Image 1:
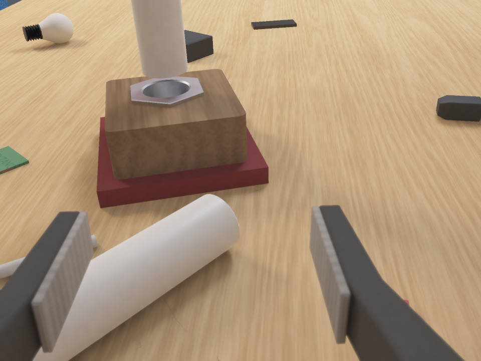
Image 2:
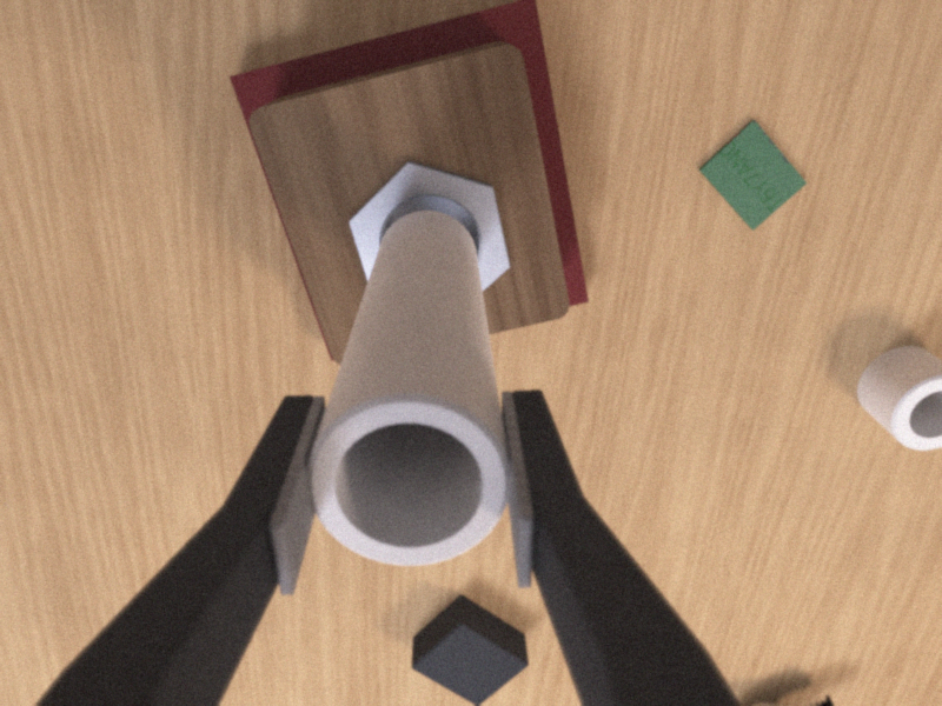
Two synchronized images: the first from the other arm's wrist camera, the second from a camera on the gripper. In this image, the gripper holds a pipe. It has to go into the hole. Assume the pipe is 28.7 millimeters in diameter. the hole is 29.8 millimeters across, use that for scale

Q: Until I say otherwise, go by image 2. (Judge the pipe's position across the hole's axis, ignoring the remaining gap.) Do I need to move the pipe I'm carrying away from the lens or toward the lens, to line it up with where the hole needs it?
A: I need to move it toward the lens.
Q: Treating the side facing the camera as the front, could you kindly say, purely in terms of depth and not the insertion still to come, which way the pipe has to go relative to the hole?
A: Toward the front
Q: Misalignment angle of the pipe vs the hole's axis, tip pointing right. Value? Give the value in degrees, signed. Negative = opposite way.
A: 0.0
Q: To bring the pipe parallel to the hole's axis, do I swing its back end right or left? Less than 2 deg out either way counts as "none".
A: none
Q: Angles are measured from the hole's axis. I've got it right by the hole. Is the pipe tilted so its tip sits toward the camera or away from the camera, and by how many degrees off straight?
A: Tip away from the camera, 2.1°
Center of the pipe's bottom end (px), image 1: (165, 69)
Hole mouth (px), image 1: (166, 88)
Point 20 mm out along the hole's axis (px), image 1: (162, 57)
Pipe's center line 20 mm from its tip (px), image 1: (161, 38)
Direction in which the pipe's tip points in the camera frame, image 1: [0.04, 0.83, 0.55]
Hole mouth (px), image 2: (430, 245)
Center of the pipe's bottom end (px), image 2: (427, 259)
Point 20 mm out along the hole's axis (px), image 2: (429, 266)
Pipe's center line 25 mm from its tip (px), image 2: (425, 286)
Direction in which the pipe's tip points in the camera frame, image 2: [-0.03, -0.40, 0.92]
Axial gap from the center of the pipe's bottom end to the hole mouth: 12.0 mm
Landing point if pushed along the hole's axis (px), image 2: (428, 247)
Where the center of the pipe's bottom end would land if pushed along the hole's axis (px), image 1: (167, 87)
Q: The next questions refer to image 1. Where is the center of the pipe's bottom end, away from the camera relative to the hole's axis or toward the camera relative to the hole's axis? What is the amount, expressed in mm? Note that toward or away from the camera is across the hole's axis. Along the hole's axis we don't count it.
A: Away, 0.6 mm
